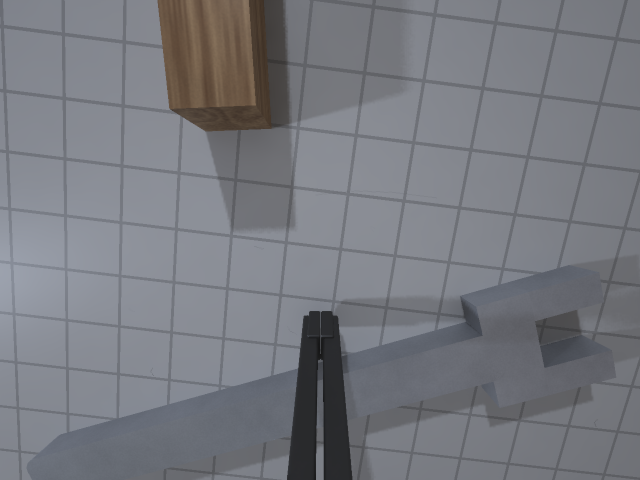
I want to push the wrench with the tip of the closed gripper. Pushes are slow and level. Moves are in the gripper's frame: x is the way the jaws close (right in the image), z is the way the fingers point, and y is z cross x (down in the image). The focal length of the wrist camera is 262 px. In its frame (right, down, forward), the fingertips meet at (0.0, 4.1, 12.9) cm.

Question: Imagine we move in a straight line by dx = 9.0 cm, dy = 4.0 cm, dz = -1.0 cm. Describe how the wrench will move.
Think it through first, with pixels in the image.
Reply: The push goes from (320, 322) to (496, 399).
In the image, it goes mostly right.
The center of mass is at (331, 390).
The push's line passes above the center of mass.
Pushing right, above the center of mass, turns it clockwise.
Answer: It slides, and turns clockwise by about 15° (seen from above).
